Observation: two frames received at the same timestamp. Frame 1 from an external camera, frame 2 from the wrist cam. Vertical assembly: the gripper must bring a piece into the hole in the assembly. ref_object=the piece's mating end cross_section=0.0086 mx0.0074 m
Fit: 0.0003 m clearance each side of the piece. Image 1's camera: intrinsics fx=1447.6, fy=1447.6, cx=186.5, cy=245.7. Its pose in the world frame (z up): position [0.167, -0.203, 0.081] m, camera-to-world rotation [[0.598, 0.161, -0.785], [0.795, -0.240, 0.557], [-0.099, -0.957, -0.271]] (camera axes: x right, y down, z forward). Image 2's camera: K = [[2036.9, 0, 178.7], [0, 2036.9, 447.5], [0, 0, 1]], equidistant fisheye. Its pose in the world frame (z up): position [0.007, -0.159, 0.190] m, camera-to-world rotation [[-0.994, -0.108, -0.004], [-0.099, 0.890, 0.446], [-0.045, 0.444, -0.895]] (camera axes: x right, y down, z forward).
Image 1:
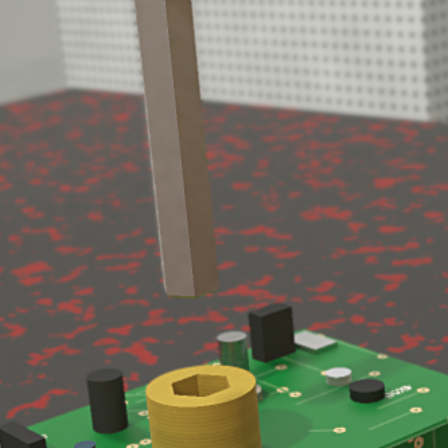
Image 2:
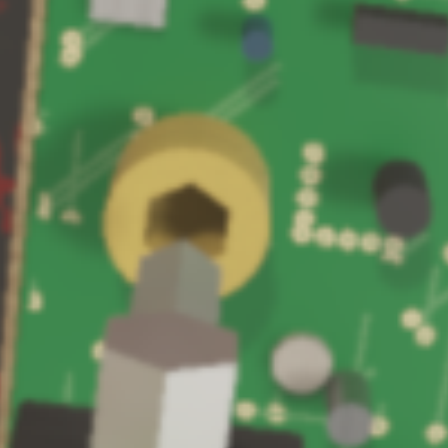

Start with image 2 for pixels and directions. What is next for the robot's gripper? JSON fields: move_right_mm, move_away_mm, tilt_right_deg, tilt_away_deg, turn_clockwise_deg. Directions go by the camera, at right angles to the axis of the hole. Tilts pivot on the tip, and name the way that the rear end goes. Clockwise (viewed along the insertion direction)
{"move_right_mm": 0.1, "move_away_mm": -0.1, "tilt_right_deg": 0, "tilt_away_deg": 0, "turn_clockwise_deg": 0}
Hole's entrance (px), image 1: (200, 385)
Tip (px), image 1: (191, 290)
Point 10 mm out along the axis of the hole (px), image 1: (193, 319)
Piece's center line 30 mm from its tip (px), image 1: (170, 80)
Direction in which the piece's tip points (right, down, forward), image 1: [0.10, 0.96, 0.27]
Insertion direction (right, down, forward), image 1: [0.10, 0.96, 0.27]
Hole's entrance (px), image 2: (186, 226)
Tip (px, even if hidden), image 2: (178, 281)
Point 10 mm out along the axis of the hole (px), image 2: (182, 263)
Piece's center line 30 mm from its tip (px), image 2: (160, 426)
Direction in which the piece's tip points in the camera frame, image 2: [0.05, -0.45, 0.89]
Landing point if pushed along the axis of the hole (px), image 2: (185, 227)
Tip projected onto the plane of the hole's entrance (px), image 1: (201, 385)
